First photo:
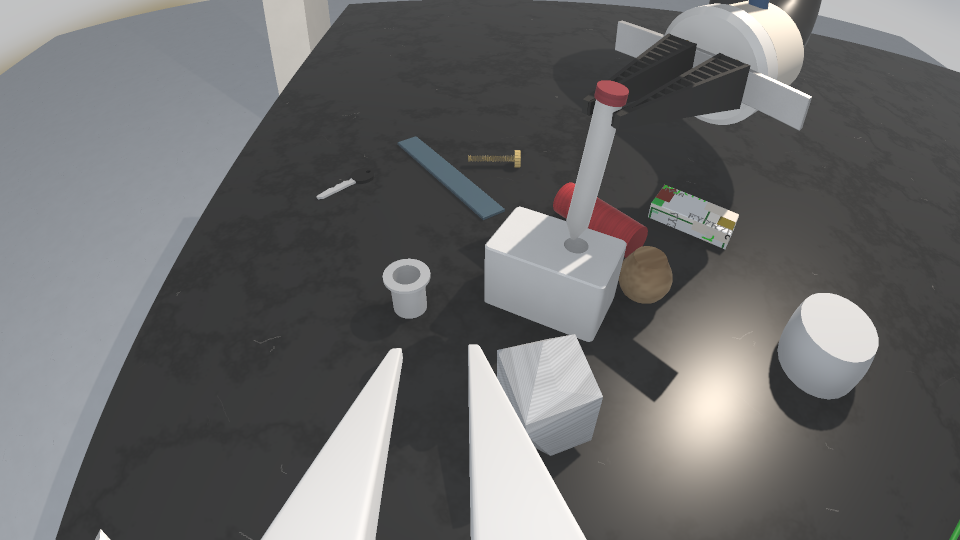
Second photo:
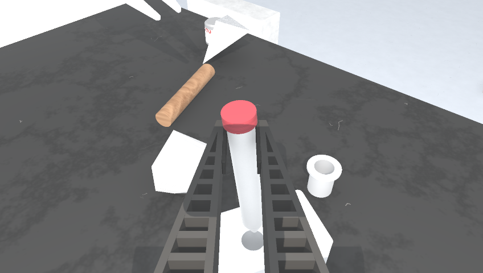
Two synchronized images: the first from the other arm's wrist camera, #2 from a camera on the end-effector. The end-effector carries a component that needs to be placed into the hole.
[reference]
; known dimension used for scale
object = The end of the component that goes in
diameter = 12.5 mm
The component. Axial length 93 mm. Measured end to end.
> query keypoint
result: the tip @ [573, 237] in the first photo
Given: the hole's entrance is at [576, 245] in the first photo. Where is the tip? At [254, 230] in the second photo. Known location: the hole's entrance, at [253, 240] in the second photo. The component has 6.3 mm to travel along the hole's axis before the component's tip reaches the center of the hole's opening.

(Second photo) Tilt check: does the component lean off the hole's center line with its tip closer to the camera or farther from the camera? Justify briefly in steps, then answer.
Tip at [254, 230]
50 mm back along its center line: [247, 177]
If it were straight, that would be at [257, 174]
The difference has a component of 2.7 px closer to the camera
At about 1.5 px/mm, that's 2.7 / 1.5 = 1.8 mm
Its back end leans asin(1.8 / 50) = 2° that way, so its tip points farther from the camera
=> farther

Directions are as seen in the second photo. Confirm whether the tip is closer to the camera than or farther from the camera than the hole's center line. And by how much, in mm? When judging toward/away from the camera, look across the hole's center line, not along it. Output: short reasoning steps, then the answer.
The second photo: tip at [254, 230], hole at [253, 240]
The first photo: tip at [573, 237], hole at [576, 245]
Let g be the gap along the axis, d the offset away from the second photo's camera, and s the offset to the right in the second photo
s ≈ 0.6 mm
In the second photo it looks 5.7 mm out along the axis: 0.52 g + 0.85 d = 5.7
In the first photo it looks 3.7 mm out along the axis: 0.77 g - 0.49 d + 0.4 s = 3.7
Solving: g = 6.3 mm, d = 2.8 mm
=> farther, 2.8 mm

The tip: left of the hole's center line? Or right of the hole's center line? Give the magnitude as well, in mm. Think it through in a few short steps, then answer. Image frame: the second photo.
Tip at [254, 230], hole at [253, 240]
Gap along the axis ≈ 6.3 mm
Pushed straight in, it lands at [254, 236]
Its miss has a component of 1.1 px right
Scale that way ≈ 1.65 px/mm
Offset = 1.1 / 1.65 = 0.7 mm
=> right, 0.7 mm

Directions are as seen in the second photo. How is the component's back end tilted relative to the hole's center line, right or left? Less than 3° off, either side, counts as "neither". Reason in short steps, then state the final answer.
Tip at [254, 230]
50 mm back along its center line: [247, 177]
If it were straight, that would be at [257, 174]
The difference has a component of 9.5 px left
At about 1.99 px/mm, that's 9.5 / 1.99 = 4.8 mm
Its back end leans asin(4.8 / 50) = 6° that way, so its tip points right
=> left

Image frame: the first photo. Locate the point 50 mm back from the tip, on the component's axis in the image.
[593, 164]

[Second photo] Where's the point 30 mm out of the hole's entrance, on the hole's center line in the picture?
[254, 210]

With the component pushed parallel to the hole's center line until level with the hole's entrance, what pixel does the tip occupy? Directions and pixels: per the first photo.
[571, 246]

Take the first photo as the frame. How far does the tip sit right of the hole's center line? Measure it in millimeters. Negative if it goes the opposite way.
-2.3
